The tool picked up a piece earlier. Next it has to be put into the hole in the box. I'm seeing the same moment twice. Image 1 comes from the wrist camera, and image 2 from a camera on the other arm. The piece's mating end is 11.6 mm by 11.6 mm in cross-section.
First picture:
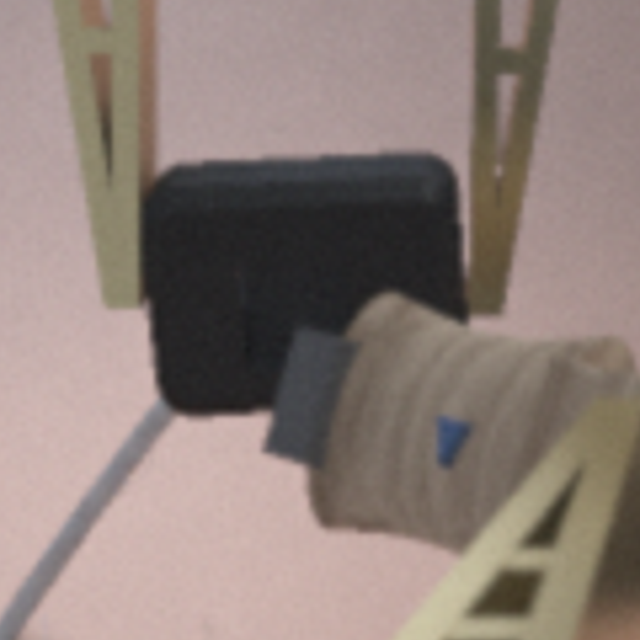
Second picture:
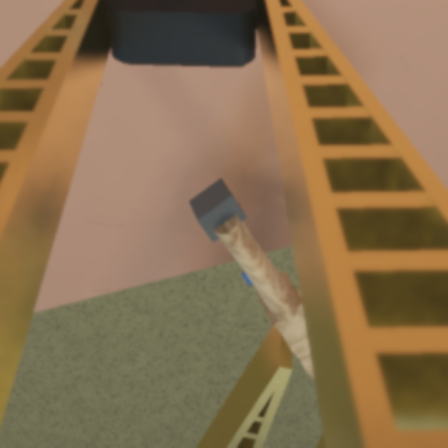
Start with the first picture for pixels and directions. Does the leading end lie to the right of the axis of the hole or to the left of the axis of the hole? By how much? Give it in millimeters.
5.8 mm right
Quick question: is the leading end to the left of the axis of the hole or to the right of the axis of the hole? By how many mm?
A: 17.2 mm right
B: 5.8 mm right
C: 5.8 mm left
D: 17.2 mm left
B
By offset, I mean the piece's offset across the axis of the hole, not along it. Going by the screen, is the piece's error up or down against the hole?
The error is up on the screen.
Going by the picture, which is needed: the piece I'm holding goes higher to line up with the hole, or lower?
lower
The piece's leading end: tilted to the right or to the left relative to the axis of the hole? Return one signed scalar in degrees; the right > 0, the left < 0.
-30
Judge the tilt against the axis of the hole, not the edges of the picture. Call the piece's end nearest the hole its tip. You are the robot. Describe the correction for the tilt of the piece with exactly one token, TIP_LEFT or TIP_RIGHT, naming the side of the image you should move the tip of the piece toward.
TIP_RIGHT
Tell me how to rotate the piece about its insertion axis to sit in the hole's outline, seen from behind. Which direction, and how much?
Counterclockwise, 24 degrees
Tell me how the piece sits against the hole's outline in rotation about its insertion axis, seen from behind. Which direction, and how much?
Clockwise, 24 degrees
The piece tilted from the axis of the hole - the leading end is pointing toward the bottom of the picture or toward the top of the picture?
Down
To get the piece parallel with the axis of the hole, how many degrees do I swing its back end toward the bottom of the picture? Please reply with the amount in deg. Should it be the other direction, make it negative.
5
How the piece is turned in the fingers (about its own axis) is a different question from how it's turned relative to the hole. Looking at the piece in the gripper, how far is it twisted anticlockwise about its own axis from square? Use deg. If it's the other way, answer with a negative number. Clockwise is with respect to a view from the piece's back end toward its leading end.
-22
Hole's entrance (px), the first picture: [298, 319]
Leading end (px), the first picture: [333, 404]
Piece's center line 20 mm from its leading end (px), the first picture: [447, 434]
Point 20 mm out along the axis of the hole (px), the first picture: [289, 369]
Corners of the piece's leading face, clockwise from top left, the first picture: [296, 330], [402, 361], [369, 475], [262, 449]
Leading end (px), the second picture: [209, 198]
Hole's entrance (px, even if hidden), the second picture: [183, 37]
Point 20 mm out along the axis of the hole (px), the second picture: [186, 101]
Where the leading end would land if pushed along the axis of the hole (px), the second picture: [204, 48]
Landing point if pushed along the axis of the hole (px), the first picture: [348, 273]
